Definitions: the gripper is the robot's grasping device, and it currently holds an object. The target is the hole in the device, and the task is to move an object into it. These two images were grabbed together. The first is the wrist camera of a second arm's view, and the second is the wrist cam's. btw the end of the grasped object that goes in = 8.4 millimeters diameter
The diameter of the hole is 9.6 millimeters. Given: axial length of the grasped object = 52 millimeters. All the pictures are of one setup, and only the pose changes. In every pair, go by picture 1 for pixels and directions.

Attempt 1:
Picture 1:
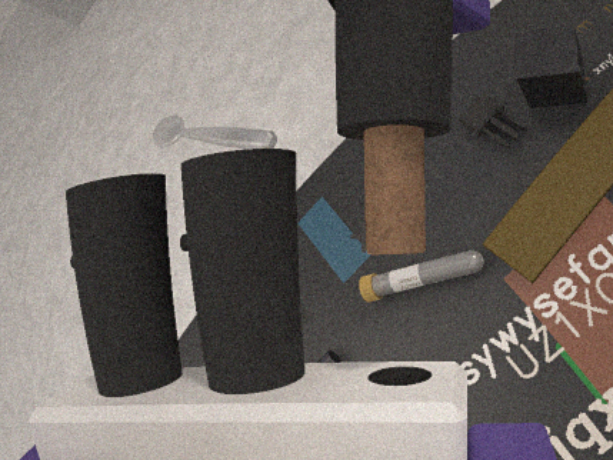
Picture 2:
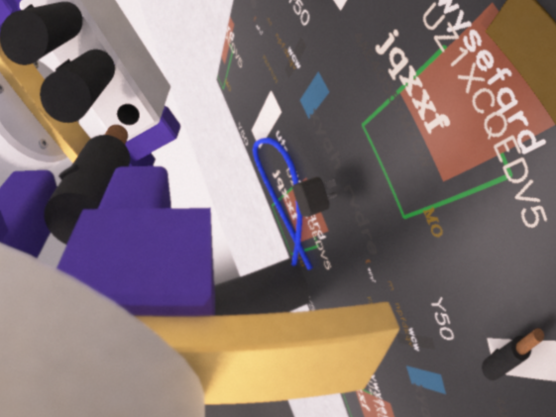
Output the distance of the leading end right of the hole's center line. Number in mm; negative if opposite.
0.1

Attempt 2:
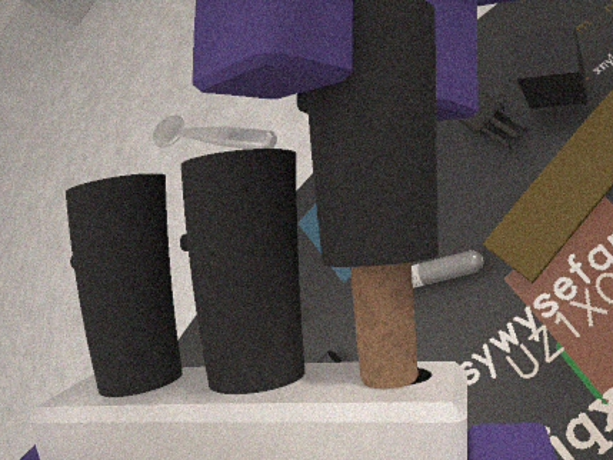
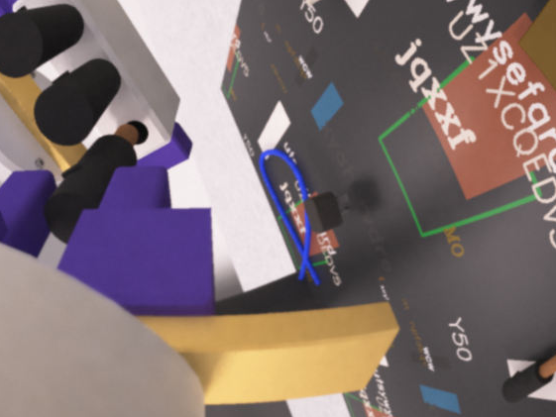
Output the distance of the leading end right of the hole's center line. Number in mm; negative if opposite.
-1.6

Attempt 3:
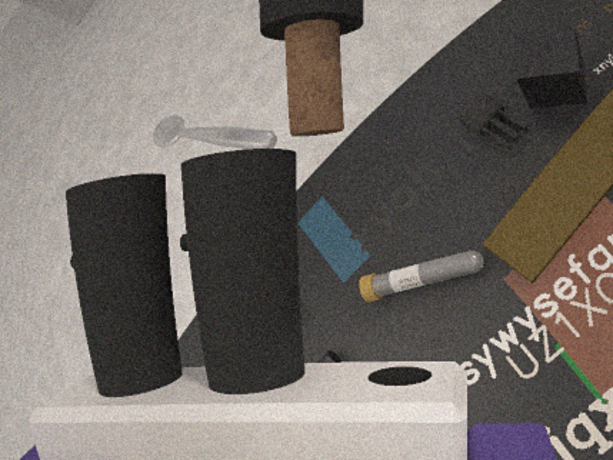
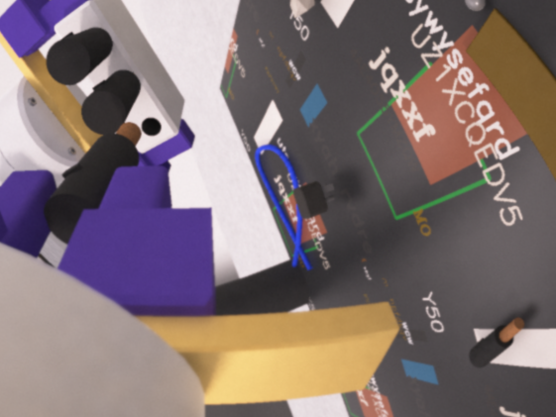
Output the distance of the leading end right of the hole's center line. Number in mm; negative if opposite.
-11.1

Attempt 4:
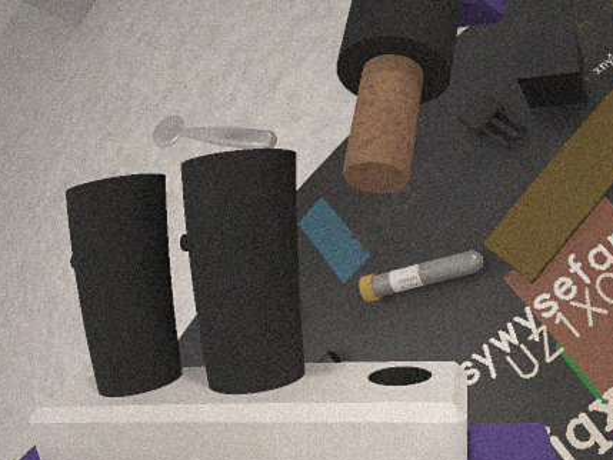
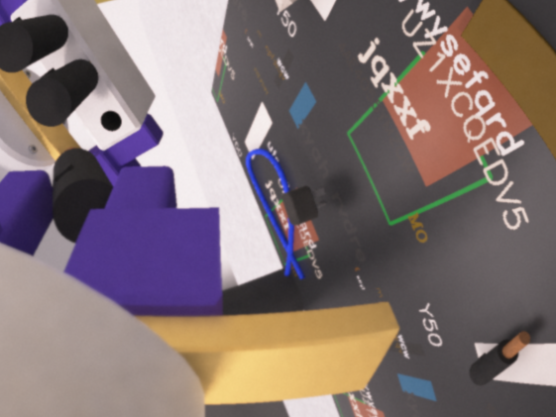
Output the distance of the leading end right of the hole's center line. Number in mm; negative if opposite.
-2.4

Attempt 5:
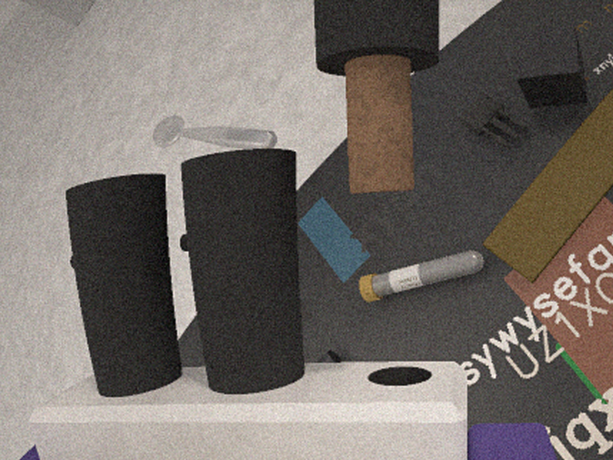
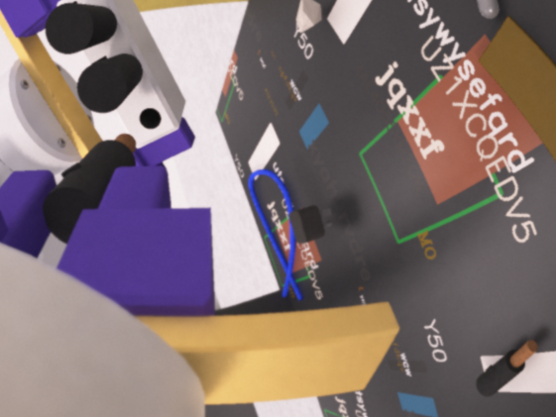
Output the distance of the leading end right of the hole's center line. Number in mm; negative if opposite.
-1.6
